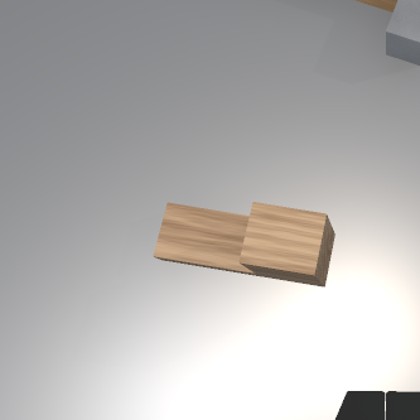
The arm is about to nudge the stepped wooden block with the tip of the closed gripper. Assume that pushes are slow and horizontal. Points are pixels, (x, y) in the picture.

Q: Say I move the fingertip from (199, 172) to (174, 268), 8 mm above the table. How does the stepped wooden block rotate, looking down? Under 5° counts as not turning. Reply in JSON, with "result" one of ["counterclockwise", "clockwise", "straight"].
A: {"result": "counterclockwise"}
